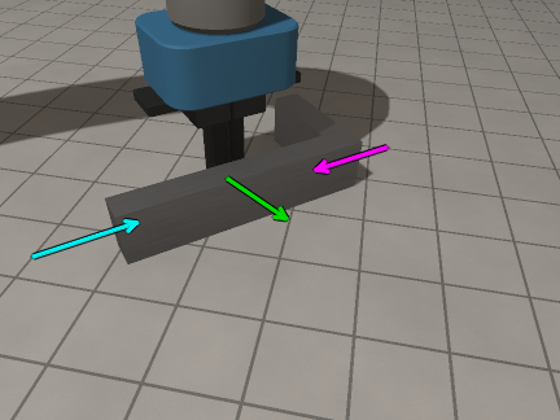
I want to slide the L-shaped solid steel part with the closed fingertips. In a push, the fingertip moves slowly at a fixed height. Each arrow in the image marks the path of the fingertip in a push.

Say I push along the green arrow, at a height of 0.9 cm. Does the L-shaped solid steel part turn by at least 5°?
Yes.

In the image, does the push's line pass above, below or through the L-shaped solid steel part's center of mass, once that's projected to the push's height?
Below it
